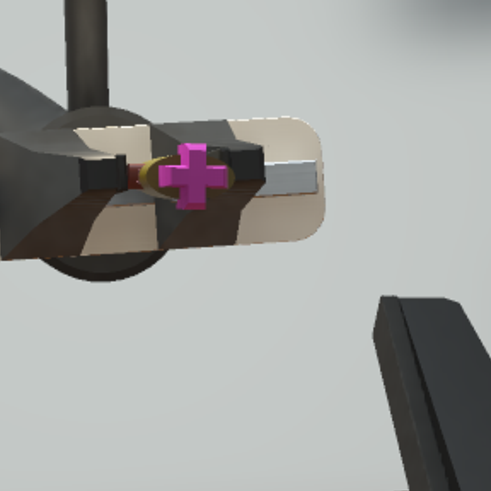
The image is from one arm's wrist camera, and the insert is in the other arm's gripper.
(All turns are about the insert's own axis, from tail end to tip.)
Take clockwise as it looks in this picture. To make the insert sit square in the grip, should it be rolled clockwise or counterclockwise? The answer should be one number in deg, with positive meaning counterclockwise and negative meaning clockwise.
4.8

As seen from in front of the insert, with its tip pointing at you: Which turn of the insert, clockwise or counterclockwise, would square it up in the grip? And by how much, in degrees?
Counterclockwise, 4.8°

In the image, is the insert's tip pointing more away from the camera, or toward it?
Toward
